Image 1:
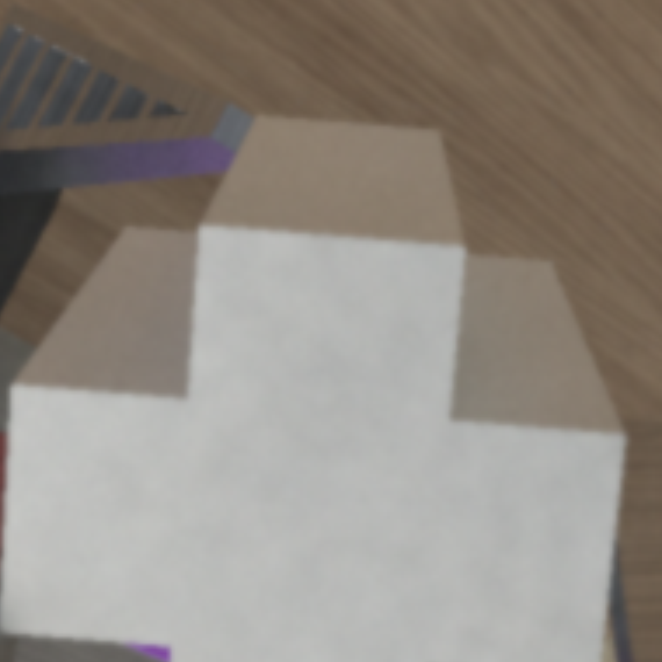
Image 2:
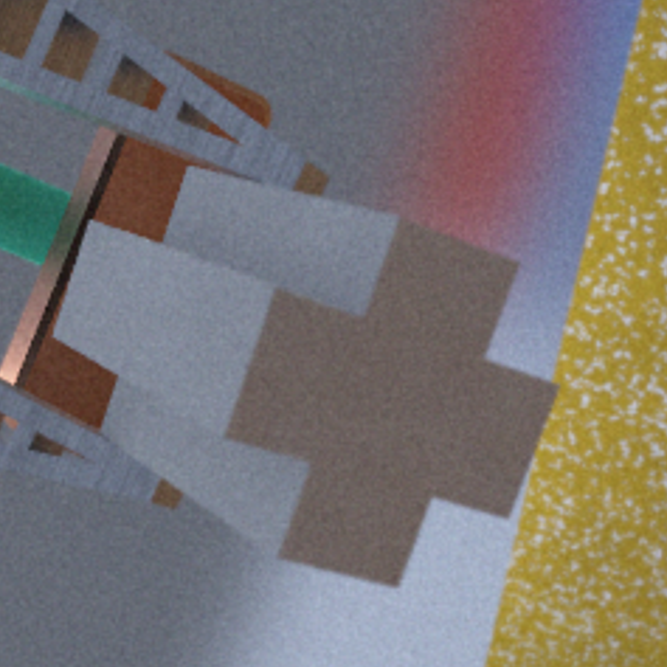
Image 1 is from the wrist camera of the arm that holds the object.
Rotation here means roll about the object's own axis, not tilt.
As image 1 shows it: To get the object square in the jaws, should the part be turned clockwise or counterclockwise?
counterclockwise

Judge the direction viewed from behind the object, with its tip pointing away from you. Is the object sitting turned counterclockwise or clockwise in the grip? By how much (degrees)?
6° clockwise

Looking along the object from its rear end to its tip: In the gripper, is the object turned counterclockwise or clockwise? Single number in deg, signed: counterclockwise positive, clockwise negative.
-6

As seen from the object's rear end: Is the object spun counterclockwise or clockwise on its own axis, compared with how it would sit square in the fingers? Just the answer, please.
clockwise
